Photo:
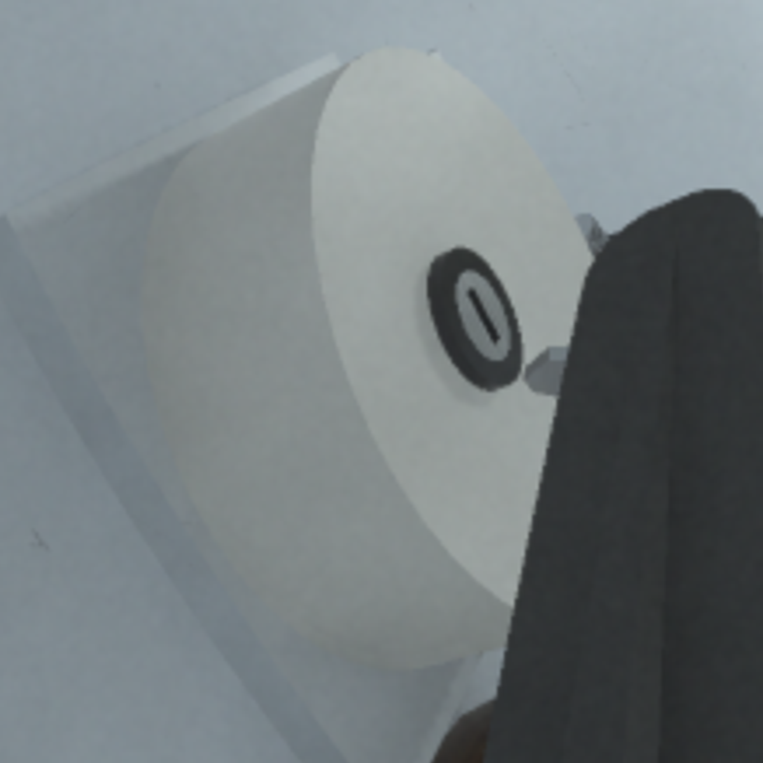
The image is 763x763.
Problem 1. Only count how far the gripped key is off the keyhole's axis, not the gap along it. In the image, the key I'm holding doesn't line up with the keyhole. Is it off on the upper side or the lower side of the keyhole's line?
lower
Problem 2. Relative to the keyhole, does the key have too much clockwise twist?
No.
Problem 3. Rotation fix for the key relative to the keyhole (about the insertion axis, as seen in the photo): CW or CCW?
CW
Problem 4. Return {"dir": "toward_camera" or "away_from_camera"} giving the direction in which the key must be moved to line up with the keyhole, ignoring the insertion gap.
{"dir": "away_from_camera"}
